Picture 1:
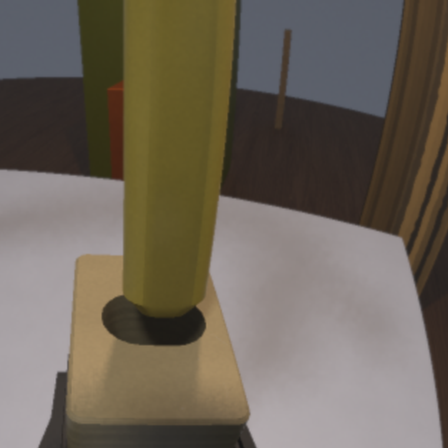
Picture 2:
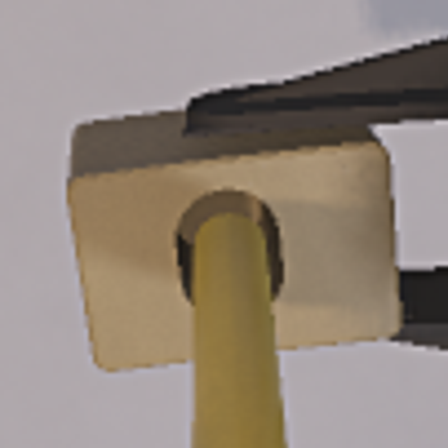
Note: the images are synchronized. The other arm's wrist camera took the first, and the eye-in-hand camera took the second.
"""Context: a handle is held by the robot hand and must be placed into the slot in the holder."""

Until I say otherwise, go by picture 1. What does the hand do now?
Tilt the handle's tail end 5° right and 3° toward the camera, pivoting on its leading end. Then slide it straight in.

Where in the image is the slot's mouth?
(154, 318)

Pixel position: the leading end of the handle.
(163, 307)

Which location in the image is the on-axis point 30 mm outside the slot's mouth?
(177, 178)

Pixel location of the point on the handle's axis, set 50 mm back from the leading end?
(179, 33)

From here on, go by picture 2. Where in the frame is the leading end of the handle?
(231, 254)

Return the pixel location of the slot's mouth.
(230, 257)

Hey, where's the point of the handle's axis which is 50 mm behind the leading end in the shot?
(239, 423)

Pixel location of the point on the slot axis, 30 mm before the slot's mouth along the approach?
(249, 331)

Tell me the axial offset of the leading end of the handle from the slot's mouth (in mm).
3 mm

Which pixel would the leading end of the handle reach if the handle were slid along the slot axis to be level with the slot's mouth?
(229, 248)

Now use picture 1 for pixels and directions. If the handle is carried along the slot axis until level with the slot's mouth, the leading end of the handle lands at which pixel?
(161, 318)
